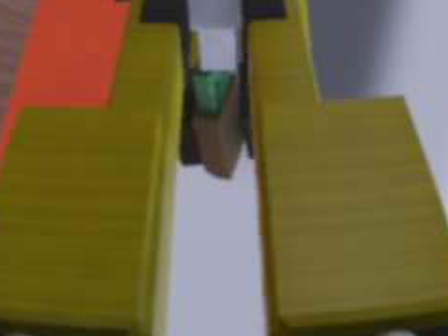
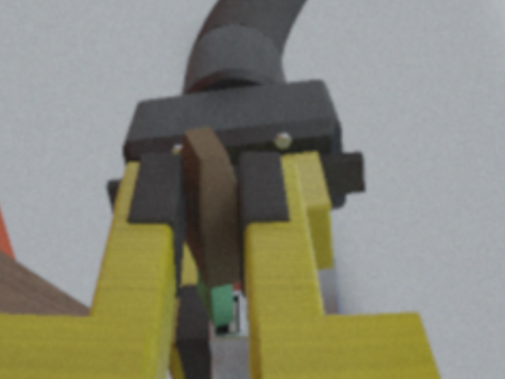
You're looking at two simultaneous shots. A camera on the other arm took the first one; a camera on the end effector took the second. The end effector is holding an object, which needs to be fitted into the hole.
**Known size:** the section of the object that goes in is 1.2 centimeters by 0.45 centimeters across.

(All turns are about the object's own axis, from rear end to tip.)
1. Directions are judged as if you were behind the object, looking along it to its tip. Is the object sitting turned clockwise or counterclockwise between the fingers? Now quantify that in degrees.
Counterclockwise, 17°
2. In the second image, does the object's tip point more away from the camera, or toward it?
Away
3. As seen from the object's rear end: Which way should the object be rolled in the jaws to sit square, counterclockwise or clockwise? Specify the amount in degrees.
Clockwise, 17°
